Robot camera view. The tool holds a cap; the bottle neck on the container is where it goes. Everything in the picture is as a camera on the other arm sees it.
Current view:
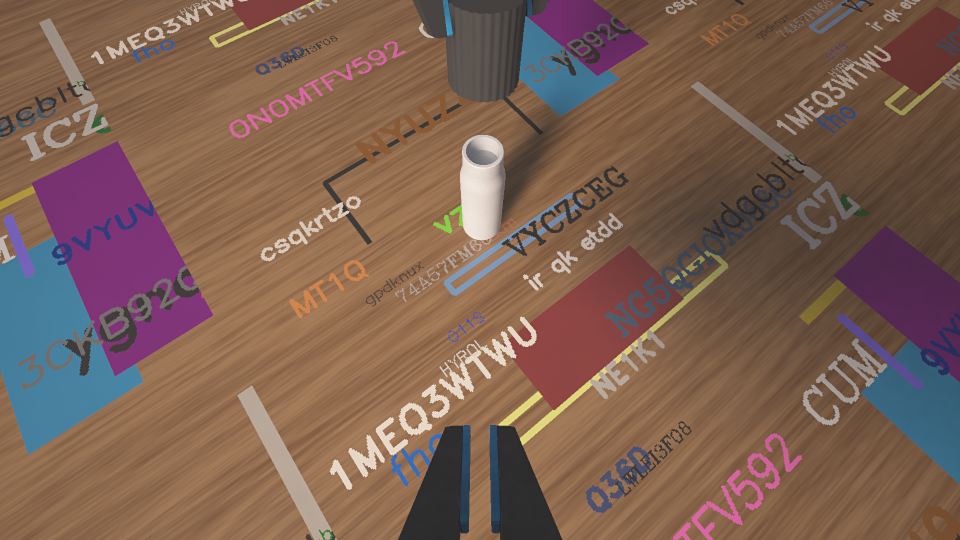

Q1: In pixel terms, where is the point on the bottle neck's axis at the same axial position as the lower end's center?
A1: (484, 79)

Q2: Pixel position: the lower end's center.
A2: (483, 79)

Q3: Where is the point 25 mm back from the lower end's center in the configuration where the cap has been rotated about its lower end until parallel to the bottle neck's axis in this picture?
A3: (484, 13)

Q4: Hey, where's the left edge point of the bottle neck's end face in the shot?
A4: (462, 150)

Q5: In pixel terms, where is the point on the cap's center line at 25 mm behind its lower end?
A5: (484, 6)

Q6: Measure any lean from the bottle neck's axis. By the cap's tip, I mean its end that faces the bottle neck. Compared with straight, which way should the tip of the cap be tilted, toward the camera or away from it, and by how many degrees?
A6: Away from the camera, 7.1°

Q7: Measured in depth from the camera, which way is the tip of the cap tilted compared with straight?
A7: Toward the camera

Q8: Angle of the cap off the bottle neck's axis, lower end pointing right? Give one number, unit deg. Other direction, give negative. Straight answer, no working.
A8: -0.2

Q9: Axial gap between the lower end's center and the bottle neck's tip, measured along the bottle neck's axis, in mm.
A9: 39.6 mm

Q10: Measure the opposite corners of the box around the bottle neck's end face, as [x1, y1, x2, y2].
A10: [462, 134, 504, 168]

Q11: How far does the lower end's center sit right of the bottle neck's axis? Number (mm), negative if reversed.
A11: -0.5

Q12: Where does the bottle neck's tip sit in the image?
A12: (483, 150)

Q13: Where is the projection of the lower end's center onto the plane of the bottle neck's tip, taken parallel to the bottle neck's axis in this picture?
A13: (482, 150)

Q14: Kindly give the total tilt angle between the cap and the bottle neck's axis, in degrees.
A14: 7.1 degrees
